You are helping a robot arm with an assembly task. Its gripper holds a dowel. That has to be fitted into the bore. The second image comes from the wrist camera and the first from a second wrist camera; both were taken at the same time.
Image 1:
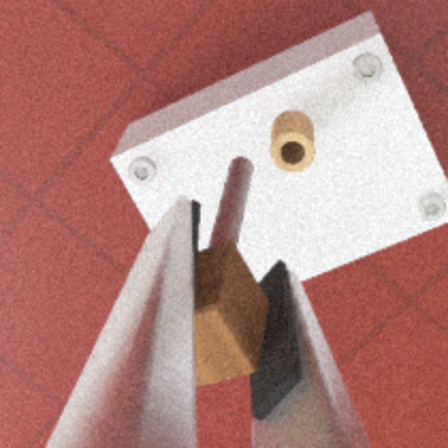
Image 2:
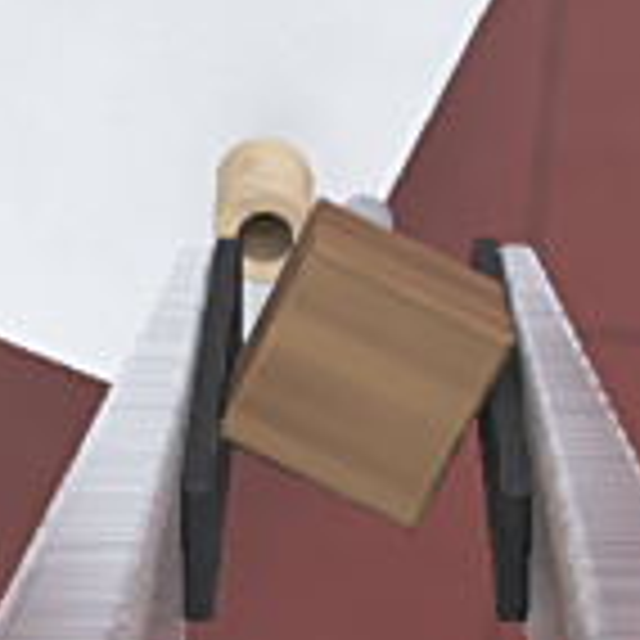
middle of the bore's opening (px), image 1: (292, 152)
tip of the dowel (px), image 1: (241, 166)
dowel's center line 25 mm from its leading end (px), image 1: (223, 243)
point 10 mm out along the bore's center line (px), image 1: (292, 171)
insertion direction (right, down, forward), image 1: [0.07, -0.35, 0.93]
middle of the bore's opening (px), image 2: (265, 237)
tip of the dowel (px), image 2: (363, 222)
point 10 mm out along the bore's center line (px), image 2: (265, 283)
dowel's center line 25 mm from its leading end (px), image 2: (363, 290)
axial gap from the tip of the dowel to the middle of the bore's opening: 10.0 mm
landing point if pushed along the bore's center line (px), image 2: (357, 179)
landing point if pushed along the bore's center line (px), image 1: (244, 148)

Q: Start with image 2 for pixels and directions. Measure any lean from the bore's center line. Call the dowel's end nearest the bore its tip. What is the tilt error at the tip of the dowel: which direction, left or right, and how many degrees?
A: Right, 2.1°

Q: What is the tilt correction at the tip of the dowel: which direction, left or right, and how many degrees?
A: Left, 2.1°

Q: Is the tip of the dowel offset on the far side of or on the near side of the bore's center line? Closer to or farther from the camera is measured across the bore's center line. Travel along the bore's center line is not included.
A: near side

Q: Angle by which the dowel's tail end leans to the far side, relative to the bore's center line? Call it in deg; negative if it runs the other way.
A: -11.1
